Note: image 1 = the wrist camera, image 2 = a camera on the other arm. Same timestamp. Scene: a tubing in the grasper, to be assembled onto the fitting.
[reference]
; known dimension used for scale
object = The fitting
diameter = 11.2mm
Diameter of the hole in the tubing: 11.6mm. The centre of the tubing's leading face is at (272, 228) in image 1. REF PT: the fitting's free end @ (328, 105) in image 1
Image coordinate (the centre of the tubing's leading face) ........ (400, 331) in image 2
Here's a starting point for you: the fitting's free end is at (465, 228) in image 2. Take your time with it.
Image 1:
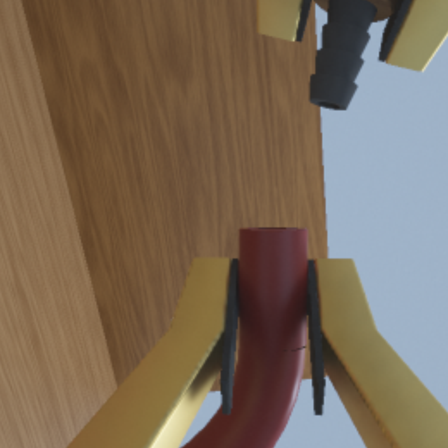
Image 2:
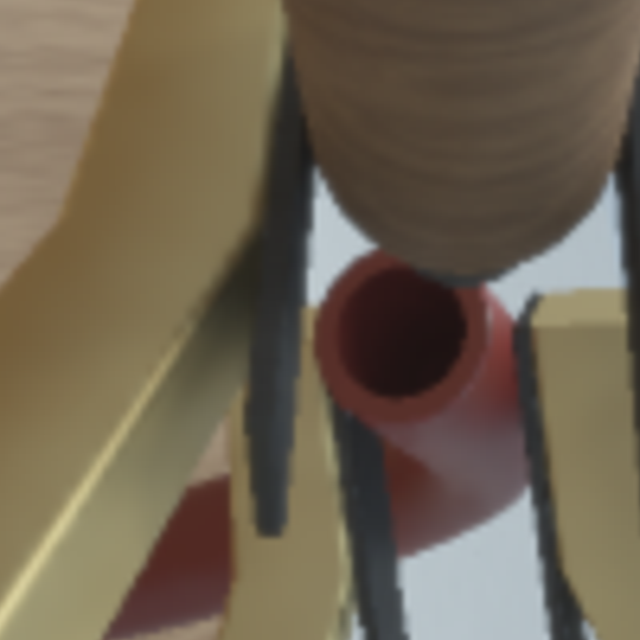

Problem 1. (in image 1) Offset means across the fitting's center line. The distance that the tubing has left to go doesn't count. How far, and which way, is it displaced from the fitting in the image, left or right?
5.5 mm left

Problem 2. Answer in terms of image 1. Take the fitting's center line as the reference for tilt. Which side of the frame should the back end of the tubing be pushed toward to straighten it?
Left

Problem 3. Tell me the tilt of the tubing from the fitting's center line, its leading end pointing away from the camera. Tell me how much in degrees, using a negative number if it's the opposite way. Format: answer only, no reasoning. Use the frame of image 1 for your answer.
0

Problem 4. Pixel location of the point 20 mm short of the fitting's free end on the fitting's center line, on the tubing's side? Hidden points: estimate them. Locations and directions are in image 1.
(306, 190)

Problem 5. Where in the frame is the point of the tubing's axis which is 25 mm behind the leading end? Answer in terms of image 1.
(272, 335)

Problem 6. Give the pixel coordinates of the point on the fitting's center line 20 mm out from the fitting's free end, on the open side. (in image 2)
(465, 297)

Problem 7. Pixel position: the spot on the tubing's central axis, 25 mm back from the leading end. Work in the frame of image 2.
(468, 392)

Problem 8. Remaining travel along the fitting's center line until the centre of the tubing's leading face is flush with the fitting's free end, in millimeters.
30.3 mm

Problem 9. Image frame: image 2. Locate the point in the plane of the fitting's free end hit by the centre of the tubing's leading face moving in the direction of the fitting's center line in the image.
(388, 232)

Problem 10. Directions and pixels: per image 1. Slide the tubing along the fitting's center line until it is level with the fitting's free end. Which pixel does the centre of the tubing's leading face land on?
(304, 99)

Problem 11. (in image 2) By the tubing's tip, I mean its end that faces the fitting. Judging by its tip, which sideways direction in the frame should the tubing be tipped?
Right

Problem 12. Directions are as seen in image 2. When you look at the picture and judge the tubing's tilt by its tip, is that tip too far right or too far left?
The tip is too far left.
